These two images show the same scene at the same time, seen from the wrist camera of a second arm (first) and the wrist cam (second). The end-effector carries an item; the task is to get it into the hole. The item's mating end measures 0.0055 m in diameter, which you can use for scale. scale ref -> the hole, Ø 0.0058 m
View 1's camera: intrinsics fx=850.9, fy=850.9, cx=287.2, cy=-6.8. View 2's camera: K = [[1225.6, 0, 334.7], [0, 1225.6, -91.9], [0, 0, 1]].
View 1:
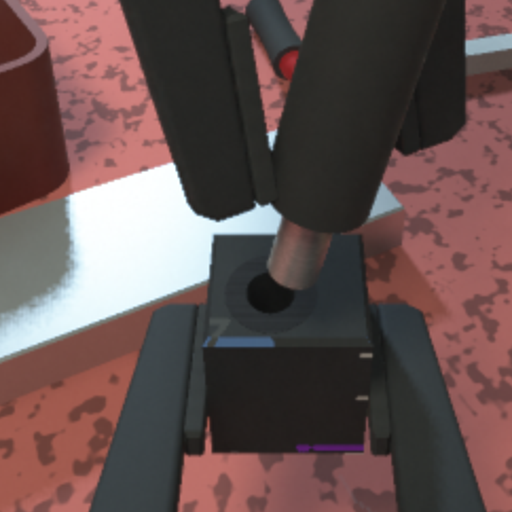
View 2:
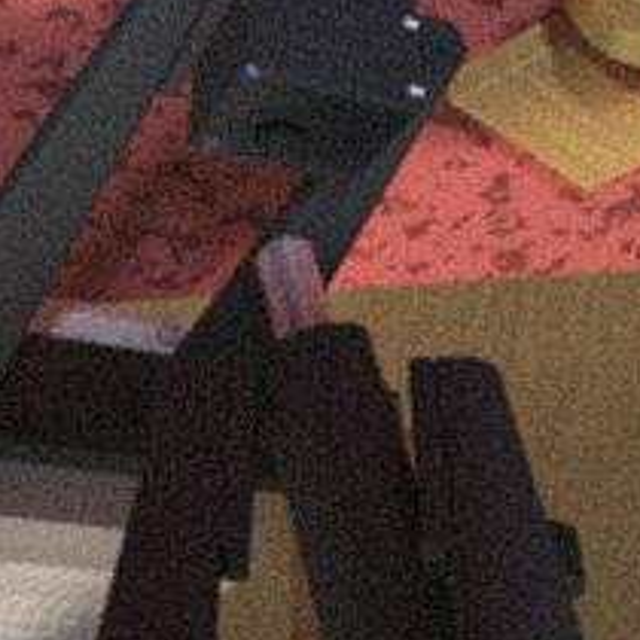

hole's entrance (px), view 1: [270, 292]
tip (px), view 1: [291, 275]
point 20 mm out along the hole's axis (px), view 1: [268, 168]
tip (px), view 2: [281, 247]
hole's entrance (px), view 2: [280, 134]
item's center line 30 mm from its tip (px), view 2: [374, 568]
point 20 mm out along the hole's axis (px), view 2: [277, 329]
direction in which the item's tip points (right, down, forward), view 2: [-0.28, -0.70, 0.66]
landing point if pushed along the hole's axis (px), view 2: [282, 162]
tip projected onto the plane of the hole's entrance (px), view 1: [291, 330]
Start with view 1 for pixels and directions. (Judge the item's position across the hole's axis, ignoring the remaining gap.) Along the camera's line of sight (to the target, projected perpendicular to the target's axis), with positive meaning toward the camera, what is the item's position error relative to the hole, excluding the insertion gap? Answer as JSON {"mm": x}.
{"mm": 5.0}
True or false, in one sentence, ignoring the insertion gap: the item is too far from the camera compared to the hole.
False, it is not too far from the camera.
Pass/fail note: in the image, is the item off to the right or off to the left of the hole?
Off to the right
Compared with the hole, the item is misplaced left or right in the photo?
Right
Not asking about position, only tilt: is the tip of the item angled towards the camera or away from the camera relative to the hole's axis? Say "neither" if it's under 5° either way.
towards
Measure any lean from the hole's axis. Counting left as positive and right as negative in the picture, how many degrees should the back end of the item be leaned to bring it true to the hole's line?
14°
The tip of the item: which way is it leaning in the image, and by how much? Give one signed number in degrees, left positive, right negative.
14°
